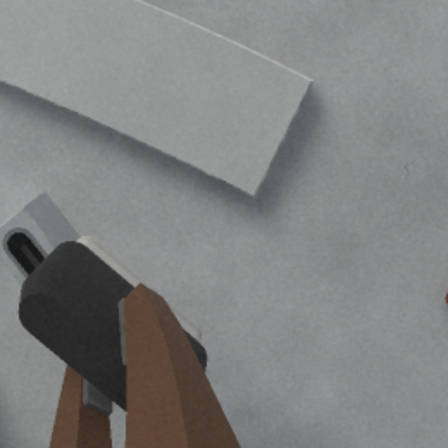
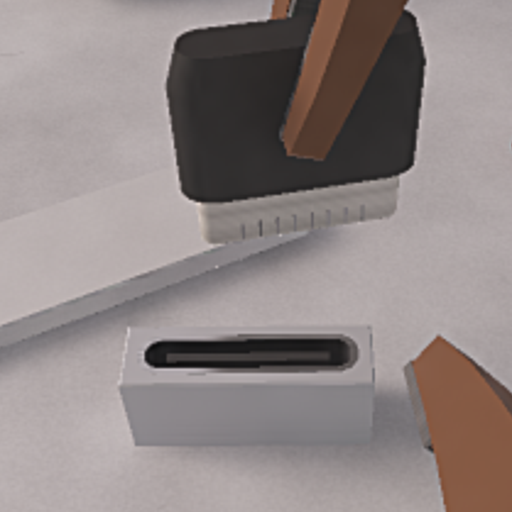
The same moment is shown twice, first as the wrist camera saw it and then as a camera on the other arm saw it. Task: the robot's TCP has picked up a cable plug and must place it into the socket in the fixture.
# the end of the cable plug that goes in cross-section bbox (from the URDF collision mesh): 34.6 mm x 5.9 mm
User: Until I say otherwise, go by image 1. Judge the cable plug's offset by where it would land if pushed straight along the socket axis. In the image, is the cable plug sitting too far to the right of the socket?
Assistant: Yes
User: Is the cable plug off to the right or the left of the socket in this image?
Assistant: The right
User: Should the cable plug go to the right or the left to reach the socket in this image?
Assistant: The left
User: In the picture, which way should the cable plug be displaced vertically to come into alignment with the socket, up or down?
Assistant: Down
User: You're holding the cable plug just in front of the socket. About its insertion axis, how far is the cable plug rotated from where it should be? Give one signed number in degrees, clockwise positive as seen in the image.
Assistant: -13°
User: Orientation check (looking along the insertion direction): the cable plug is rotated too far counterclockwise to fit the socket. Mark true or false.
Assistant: True
